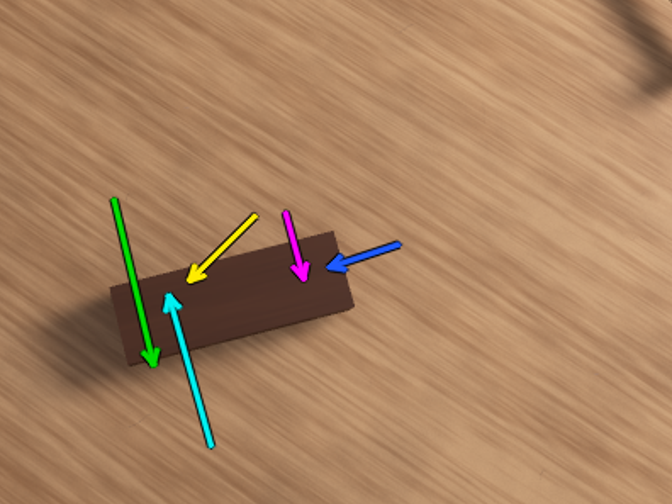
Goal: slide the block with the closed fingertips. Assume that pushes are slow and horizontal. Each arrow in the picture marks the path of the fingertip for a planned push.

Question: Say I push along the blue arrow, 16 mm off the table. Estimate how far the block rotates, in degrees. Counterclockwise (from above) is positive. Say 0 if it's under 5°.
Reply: 0
